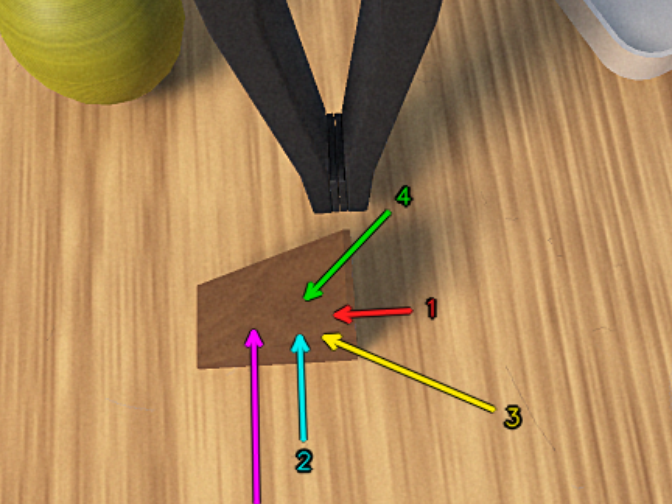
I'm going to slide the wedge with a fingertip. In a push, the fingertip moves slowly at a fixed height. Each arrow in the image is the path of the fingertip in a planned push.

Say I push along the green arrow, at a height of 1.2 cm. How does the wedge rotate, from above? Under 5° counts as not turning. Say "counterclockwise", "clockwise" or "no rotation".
clockwise
